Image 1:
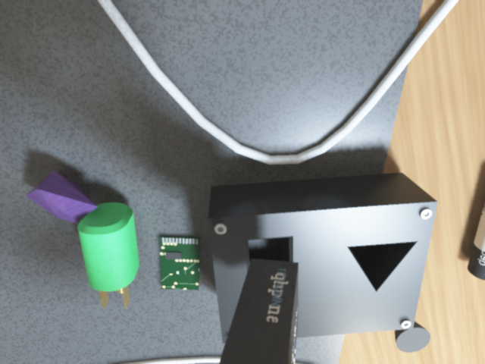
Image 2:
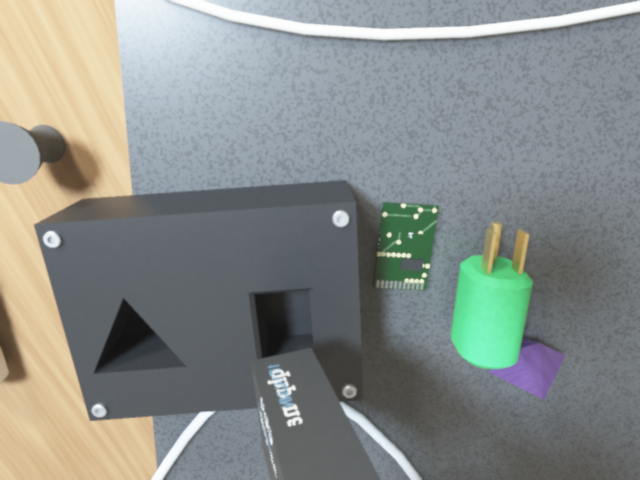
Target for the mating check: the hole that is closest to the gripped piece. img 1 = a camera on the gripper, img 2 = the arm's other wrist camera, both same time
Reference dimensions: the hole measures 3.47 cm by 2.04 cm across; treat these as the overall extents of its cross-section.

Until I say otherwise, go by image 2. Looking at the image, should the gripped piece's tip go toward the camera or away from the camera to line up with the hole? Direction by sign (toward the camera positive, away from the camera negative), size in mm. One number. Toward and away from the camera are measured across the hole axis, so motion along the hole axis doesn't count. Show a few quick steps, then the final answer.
Image 2: leading end at [286, 397], hole at [285, 335]
Image 1: leading end at [275, 291], hole at [270, 269]
Let g be the gap along the axis, d the offset away from image 2's camera, and s the offset to the right in image 2
s ≈ 1.5 mm
In image 2 it looks 20.1 mm out along the axis: 0.52 g + 0.86 d - 0.01 s = 20.1
In image 1 it looks 9.8 mm out along the axis: 0.63 g - 0.75 d - 0.2 s = 9.8
Solving: g = 25.5 mm, d = 8.0 mm
Answer: 8.0

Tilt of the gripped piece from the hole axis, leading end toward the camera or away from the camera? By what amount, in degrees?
away, 2°

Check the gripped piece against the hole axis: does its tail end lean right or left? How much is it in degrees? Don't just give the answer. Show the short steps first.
Leading end at [286, 397]
30 mm back along its center line: [310, 465]
If it were straight, that would be at [282, 471]
The difference has a component of 28.0 px right
At about 3.71 px/mm, that's 28.0 / 3.71 = 7.5 mm
Its tail end leans asin(7.5 / 30) = 14° that way, so its leading end points left
Answer: right, 14°

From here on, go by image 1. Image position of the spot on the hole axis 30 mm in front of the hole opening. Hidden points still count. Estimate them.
[278, 313]

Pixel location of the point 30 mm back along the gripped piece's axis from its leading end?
[264, 350]

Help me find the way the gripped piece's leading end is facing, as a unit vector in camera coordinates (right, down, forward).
[0.21, -0.41, 0.88]

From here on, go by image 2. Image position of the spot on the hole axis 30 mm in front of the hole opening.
[282, 385]

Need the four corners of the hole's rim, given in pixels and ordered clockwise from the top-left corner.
[253, 296], [309, 292], [315, 372], [263, 376]

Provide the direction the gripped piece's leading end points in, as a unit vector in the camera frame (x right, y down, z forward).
[-0.29, -0.30, 0.91]

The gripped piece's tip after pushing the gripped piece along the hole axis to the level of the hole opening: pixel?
[288, 353]

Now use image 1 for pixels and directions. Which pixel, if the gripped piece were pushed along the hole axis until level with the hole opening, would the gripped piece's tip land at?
[268, 256]
